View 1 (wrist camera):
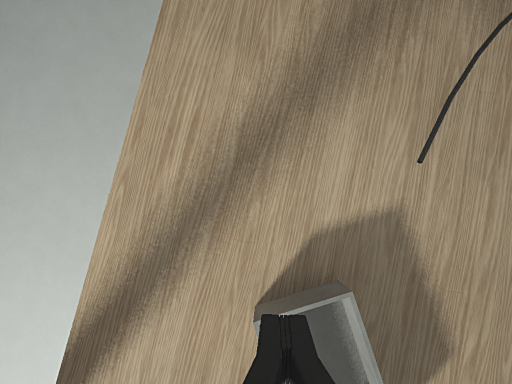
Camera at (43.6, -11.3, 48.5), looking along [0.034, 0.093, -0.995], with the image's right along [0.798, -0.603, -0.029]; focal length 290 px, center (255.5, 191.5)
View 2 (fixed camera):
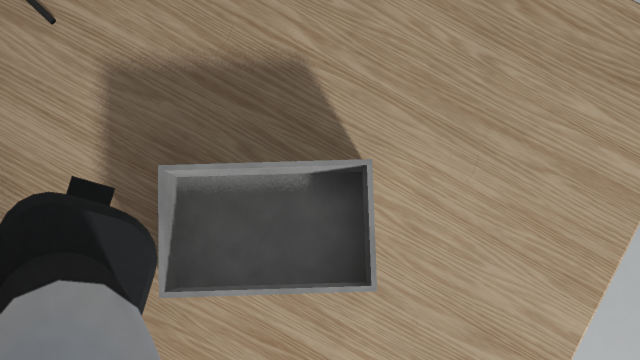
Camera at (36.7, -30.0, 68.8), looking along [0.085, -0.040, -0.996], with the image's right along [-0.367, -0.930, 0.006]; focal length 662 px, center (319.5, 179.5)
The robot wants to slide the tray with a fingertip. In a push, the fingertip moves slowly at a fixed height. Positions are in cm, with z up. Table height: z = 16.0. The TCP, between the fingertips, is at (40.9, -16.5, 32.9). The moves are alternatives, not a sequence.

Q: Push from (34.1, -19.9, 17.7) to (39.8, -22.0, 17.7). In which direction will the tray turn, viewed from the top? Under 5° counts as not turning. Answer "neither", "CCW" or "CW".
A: CW

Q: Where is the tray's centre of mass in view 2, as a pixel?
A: (269, 228)

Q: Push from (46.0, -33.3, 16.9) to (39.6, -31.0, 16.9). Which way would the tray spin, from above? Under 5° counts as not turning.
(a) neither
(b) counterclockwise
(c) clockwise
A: c

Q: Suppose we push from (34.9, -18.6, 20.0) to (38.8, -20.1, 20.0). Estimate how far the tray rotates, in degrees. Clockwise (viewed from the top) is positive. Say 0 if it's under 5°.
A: 16

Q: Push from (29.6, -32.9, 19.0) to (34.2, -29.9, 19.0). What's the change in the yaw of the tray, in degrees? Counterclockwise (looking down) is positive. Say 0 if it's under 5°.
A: 13

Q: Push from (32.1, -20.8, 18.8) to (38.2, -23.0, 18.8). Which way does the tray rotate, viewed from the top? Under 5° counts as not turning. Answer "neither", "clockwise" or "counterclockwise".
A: clockwise

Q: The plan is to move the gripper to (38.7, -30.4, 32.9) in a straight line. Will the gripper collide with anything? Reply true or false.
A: false

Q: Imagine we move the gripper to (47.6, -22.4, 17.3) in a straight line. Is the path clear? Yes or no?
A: No
